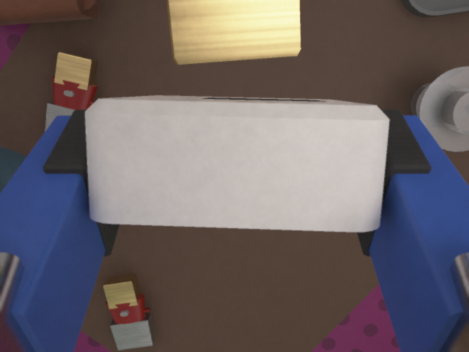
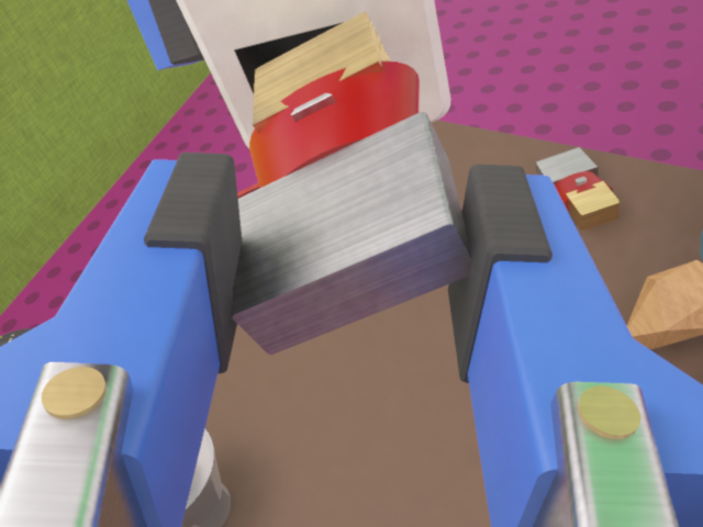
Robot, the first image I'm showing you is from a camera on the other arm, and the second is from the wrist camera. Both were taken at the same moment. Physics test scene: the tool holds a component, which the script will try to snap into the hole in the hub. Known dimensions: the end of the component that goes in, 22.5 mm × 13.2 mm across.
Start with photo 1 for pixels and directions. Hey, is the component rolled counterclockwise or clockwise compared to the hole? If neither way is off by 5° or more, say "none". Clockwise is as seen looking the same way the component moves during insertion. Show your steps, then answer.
Across its tip, its midline runs from (177, 64) to (287, 56)
Matched to the hole, that would run from (178, 64) to (289, 56)
So it's rolled about 12° counterclockwise
Final answer: Counterclockwise

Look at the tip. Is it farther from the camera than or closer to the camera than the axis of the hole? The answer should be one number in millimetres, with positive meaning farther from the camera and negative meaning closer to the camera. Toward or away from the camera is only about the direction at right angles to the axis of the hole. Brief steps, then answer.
Photo 1: tip at (233, 60), hole at (262, 99)
Photo 2: tip at (326, 69), hole at (301, 66)
Let g be the gap along the axis, d the offset away from photo 1's camera, and s the offset to the right in photo 1
s ≈ -6.0 mm
In photo 1 it looks 7.2 mm out along the axis: 1.0 g + 0.02 d = 7.2
In photo 2 it looks 0.0 mm out along the axis: 0.53 g + 0.79 d + 0.32 s = 0.0
Solving: g = 7.2 mm, d = -2.4 mm
Final answer: -2.4

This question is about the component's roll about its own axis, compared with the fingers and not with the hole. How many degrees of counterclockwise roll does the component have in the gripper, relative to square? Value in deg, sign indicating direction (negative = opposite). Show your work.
Across its tip, its midline runs from (177, 64) to (287, 56)
Square in the fingers, that would run from (183, 64) to (288, 56)
So it's rolled about 29° counterclockwise
Final answer: +29

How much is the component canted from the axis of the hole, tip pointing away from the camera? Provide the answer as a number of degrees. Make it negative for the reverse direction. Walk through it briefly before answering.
If it were straight, the component would be seen about 94° from end-on
It's seen about 90° from end-on
Its tail end leans 94 - 90 = 4° closer to the camera, so its tip points farther from the camera
Final answer: +4

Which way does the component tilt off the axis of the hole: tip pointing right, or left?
Right
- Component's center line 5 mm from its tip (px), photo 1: (231, 32)
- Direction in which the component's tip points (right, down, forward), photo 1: [0.07, 0.96, 0.26]
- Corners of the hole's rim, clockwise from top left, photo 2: (233, 49), (349, 20), (366, 82), (259, 107)
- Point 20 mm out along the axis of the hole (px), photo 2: (297, 128)
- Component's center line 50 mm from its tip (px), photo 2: (347, 248)
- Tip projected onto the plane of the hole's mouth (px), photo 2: (327, 48)
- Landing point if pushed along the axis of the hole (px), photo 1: (232, 99)

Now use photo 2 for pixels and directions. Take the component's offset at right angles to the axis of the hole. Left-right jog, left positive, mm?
4.7 mm
